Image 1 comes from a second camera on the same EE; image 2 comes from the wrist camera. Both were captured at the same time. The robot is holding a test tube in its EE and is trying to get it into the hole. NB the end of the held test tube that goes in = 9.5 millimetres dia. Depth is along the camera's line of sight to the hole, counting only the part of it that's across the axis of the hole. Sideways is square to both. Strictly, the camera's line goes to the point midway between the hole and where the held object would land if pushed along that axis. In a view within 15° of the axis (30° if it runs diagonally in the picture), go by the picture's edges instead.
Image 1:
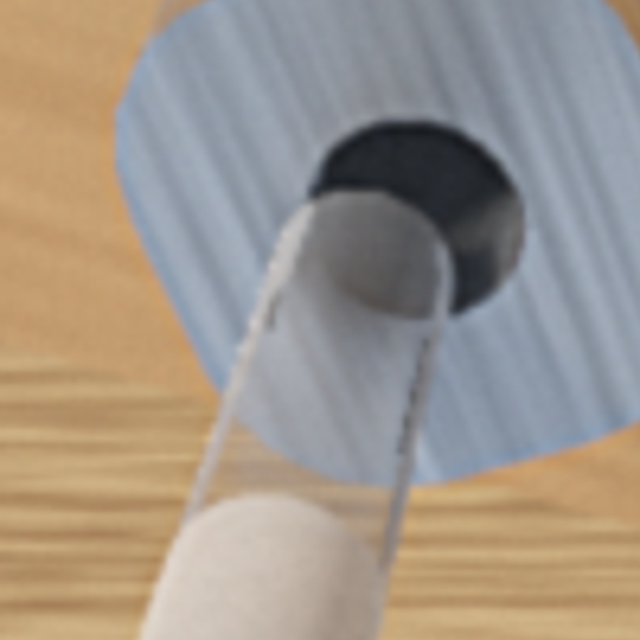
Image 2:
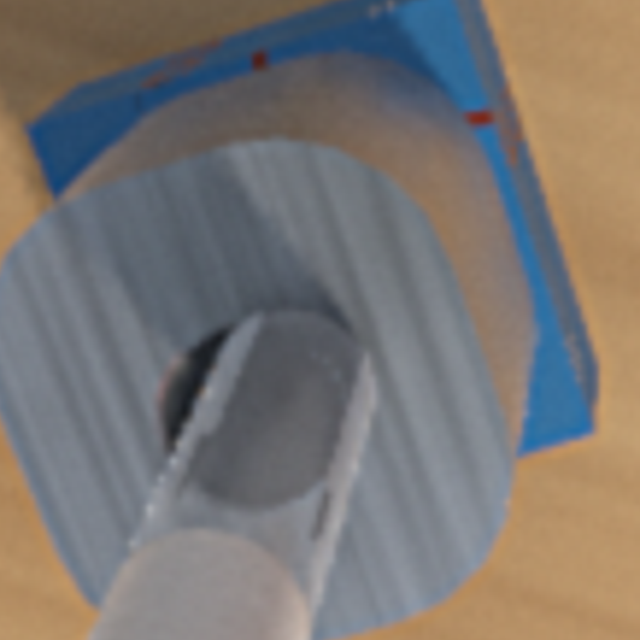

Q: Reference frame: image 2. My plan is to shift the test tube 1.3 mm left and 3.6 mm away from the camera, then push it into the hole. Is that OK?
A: No. Tilt the test tube's back end 4° towards the camera, pivoting on its tip. Then make that move, and slide it straight in.
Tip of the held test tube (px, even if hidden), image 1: (365, 268)
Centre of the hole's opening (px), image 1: (415, 221)
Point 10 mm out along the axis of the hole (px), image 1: (397, 312)
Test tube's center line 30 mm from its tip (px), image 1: (290, 539)
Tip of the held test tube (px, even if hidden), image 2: (296, 381)
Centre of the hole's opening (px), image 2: (252, 421)
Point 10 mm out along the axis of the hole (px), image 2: (228, 469)
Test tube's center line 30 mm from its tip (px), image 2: (223, 582)
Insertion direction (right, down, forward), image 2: [0.00, -0.44, 0.90]
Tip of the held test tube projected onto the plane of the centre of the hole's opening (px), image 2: (297, 379)
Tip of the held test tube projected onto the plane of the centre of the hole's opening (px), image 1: (366, 264)

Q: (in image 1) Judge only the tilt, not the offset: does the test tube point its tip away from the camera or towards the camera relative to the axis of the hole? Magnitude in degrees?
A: Away, 4°
